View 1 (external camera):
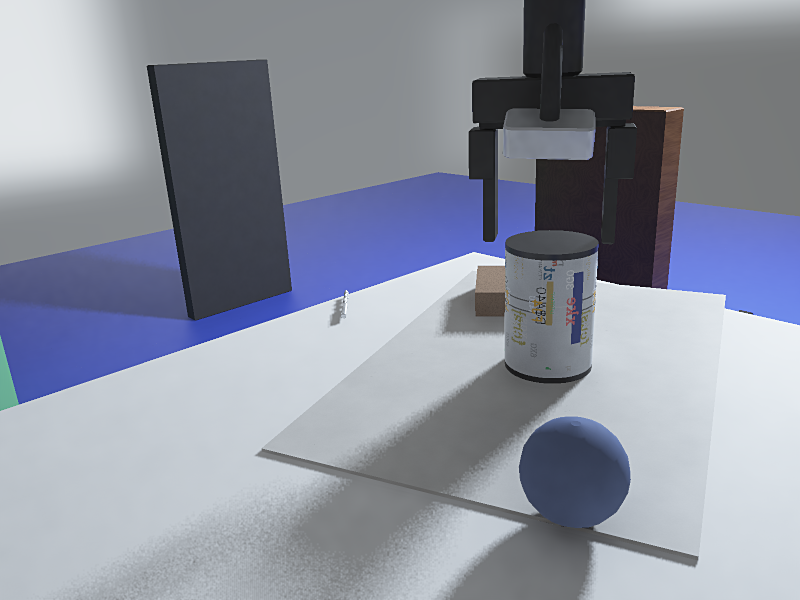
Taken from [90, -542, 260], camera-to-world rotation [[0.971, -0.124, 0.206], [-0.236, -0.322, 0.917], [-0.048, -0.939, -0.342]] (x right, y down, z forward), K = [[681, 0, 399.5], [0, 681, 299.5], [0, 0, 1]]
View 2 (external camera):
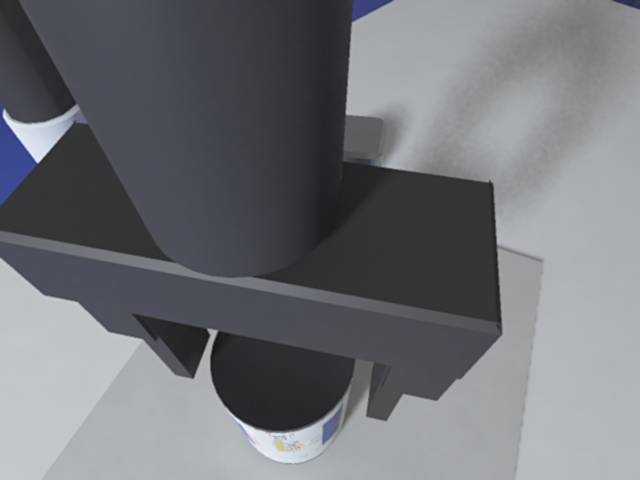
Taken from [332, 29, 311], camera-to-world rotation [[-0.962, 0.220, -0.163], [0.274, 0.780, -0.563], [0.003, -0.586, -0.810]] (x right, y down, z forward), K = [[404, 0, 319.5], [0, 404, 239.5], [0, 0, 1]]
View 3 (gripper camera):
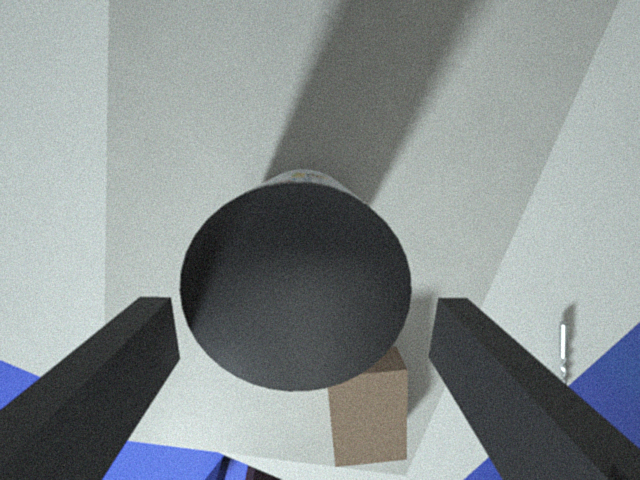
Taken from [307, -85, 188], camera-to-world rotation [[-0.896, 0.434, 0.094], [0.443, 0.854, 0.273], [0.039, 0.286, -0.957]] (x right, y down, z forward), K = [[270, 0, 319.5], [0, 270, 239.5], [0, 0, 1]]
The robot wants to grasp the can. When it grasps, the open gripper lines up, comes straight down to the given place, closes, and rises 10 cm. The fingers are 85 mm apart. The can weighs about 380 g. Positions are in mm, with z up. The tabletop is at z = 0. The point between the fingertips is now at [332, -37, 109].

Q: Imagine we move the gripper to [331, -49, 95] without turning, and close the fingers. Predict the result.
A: It's held firmly, and lifts cleanly.

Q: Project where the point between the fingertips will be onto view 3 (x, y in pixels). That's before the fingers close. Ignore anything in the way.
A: [295, 279]

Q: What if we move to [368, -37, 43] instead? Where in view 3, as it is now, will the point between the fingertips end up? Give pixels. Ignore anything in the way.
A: [252, 284]

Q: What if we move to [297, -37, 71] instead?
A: [375, 247]

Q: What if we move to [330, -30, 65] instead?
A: [317, 284]

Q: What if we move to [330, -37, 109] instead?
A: [311, 323]
